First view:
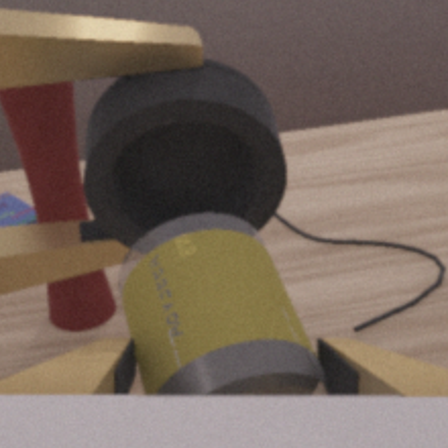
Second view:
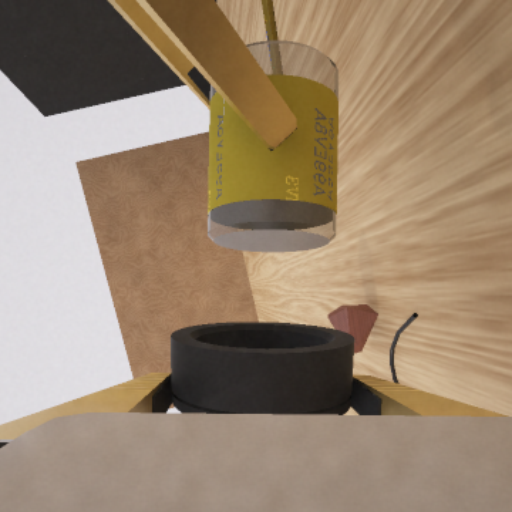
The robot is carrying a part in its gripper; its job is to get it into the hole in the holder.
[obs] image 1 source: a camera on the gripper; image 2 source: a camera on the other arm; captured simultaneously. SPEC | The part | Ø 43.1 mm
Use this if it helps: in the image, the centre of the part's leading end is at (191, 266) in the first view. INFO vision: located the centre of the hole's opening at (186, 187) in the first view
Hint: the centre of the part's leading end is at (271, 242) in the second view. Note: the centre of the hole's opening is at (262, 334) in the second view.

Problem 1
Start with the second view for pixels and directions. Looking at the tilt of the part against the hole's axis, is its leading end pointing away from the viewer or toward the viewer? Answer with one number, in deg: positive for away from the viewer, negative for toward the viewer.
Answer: -10
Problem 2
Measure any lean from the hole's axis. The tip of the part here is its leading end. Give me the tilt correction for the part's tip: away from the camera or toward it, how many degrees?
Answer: Away from the camera, 10°
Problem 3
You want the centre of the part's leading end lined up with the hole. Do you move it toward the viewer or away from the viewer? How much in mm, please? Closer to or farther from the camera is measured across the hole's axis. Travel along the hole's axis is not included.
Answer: away, 0.6 mm
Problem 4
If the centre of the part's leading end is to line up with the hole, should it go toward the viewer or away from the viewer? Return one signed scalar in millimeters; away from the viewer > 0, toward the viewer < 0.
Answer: +0.6
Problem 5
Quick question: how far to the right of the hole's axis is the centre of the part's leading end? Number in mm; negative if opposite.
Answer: +2.5
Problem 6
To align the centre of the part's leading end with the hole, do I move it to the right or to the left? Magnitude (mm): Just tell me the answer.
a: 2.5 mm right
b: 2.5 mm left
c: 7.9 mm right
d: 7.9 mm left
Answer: b
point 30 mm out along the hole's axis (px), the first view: (193, 255)
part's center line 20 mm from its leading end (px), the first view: (209, 318)
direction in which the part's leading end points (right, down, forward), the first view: [-0.24, -0.72, 0.65]
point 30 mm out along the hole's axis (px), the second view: (263, 247)
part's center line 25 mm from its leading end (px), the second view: (272, 168)
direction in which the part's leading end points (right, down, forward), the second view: [-0.02, 1.00, 0.00]
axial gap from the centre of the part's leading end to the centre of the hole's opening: 31.9 mm
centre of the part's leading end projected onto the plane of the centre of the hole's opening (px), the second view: (269, 335)
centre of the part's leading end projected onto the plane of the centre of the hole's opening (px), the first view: (183, 193)
